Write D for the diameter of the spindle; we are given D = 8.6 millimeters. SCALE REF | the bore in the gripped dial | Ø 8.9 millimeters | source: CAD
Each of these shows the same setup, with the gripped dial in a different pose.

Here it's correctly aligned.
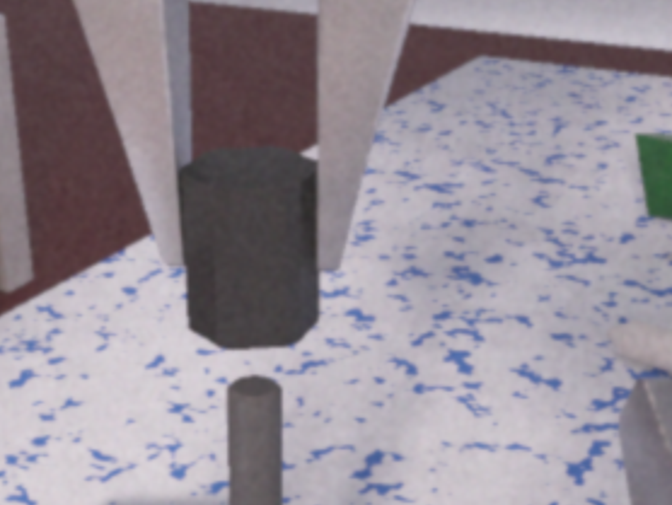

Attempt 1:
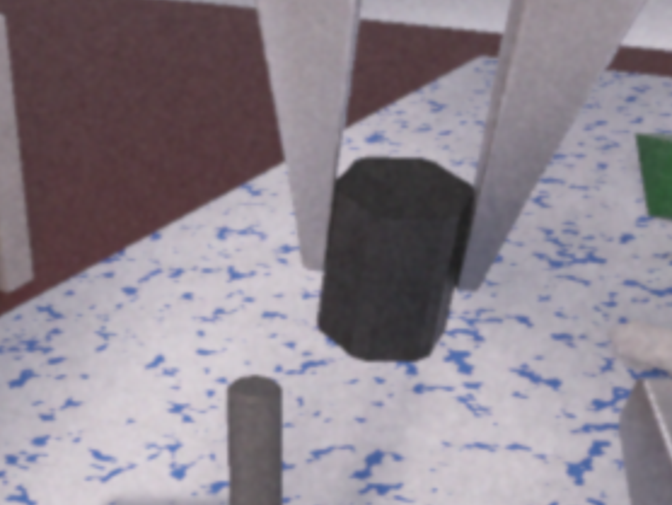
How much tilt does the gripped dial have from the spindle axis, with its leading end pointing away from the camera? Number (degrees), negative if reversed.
9
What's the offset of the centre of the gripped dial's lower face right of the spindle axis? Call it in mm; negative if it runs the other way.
18.9
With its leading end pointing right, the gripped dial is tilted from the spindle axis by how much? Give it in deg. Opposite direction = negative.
-6
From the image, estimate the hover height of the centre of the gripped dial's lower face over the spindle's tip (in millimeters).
7.5 mm
